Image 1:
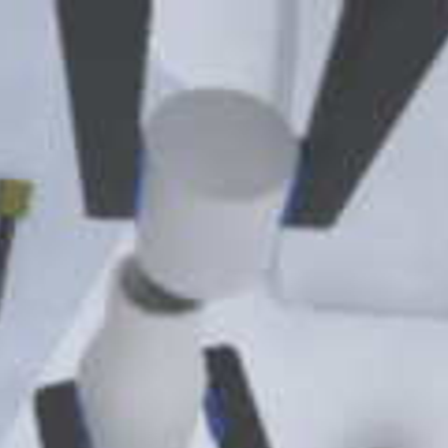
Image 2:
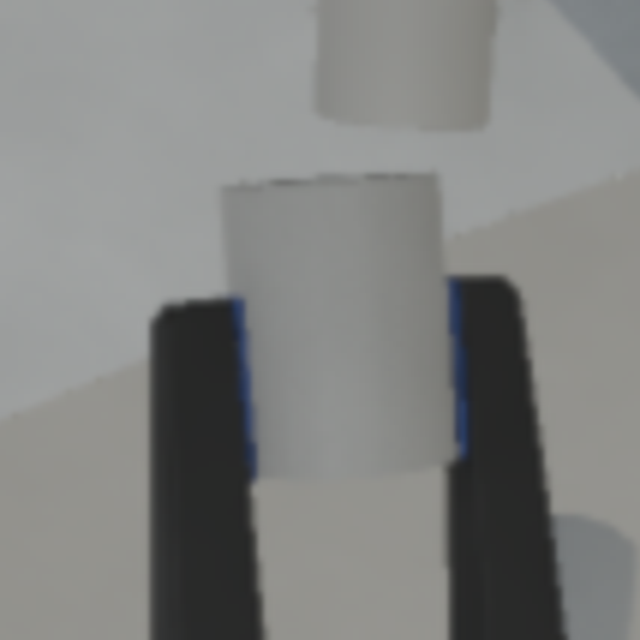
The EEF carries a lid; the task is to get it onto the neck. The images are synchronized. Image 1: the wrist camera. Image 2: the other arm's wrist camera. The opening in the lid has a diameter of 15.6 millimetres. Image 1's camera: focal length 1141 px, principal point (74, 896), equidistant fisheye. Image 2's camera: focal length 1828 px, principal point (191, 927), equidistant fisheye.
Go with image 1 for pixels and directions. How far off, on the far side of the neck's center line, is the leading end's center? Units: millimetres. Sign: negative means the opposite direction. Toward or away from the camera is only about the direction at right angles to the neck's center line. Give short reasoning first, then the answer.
Image 1: leading end at (201, 245), neck at (161, 282)
Image 2: leading end at (328, 177), neck at (400, 119)
Let g be the gap along the axis, d the offset away from image 1's camera, and s the offset to the right in image 1
s ≈ 4.4 mm
In image 1 it looks 6.7 mm out along the axis: 0.66 g + 0.75 d - 0.01 s = 6.7
In image 2 it looks 5.6 mm out along the axis: 0.99 g - 0.09 d + 0.07 s = 5.6
Solving: g = 5.7 mm, d = 4.0 mm
=> +4.0
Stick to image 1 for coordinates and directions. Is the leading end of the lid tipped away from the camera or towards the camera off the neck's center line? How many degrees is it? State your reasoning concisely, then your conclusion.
If it were straight, the lid would be seen about 44° from end-on
It's seen about 33° from end-on
Its tail end leans 44 - 33 = 11° towards the camera, so its leading end points away from the camera
=> Away, 11°
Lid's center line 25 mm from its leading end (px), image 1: (221, 143)
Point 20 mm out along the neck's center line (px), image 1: (180, 188)
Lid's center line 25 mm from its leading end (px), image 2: (348, 458)
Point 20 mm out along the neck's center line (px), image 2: (387, 342)
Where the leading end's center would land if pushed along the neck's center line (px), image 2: (331, 114)
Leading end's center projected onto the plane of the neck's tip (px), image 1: (195, 270)
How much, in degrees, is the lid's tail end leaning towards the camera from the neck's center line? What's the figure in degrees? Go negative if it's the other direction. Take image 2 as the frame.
+8
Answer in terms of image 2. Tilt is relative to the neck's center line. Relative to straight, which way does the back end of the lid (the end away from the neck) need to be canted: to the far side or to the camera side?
Far side
